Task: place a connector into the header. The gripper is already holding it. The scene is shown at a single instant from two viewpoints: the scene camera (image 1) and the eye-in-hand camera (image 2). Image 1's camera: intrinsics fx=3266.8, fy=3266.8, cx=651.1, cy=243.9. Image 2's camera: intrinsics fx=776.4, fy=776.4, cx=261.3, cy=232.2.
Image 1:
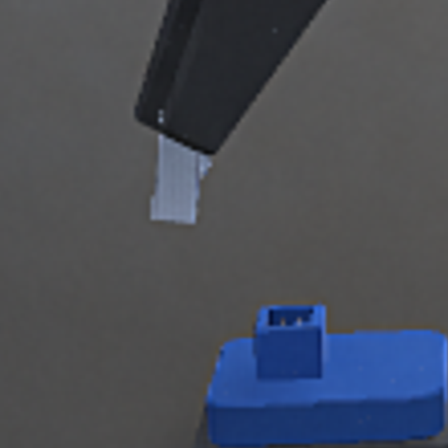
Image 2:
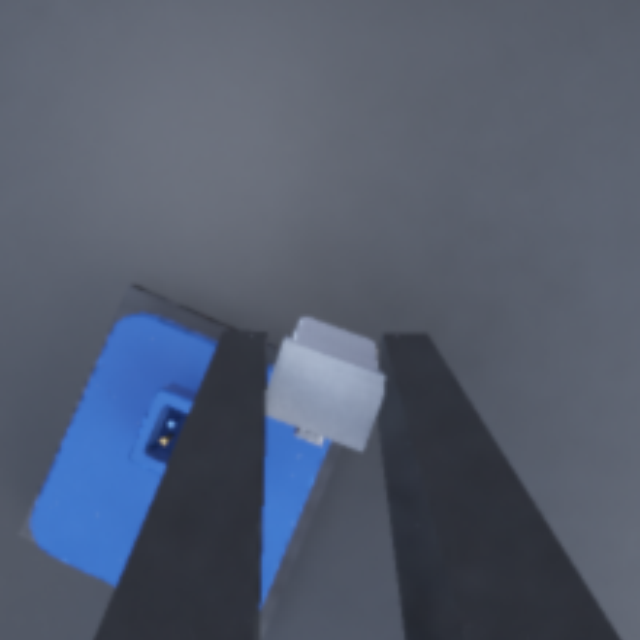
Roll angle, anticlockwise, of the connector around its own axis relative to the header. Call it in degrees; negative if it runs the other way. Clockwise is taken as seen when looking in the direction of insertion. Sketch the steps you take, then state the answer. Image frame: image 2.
Across its tip, its midline runs from (292, 342) to (366, 370)
Matched to the header, that would run from (292, 340) to (366, 372)
So it's rolled about 3° anticlockwise
Final answer: 3
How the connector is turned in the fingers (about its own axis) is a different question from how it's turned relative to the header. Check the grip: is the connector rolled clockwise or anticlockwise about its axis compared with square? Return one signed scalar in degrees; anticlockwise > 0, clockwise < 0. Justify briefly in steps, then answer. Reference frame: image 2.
Across its tip, its midline runs from (292, 342) to (366, 370)
Square in the fingers, that would run from (289, 355) to (369, 357)
So it's rolled about 18° clockwise
Final answer: -18
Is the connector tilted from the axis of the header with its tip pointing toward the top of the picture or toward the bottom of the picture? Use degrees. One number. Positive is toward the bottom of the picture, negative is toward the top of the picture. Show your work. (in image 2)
Tip at (329, 356)
20 mm back along its center line: (323, 394)
If it were straight, that would be at (328, 365)
The difference has a component of 29.2 px toward the bottom of the picture
At about 8.88 px/mm, that's 29.2 / 8.88 = 3.3 mm
Its back end leans asin(3.3 / 20) = 9° that way, so its tip points toward the top of the picture
Final answer: -9
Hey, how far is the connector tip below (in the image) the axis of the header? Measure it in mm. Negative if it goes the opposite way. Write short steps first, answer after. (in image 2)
Tip at (329, 356), header at (184, 442)
Gap along the axis ≈ 17.1 mm
Pushed straight in, it lands at (329, 351)
Its miss has a component of 92.9 px toward the top of the picture
Scale that way ≈ 6.28 px/mm
Offset = 92.9 / 6.28 = 14.8 mm
Final answer: -14.8
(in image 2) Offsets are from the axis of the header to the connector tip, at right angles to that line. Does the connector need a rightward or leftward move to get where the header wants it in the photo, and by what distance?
Leftward, 23.6 mm
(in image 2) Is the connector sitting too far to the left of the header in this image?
No
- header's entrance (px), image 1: (289, 316)
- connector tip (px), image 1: (174, 215)
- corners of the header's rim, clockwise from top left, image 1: (269, 308), (314, 307), (310, 324), (264, 326)
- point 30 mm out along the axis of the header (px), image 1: (279, 168)
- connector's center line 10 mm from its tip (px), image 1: (179, 166)
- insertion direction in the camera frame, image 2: [0.09, 0.11, 0.99]
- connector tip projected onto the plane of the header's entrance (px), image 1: (180, 298)
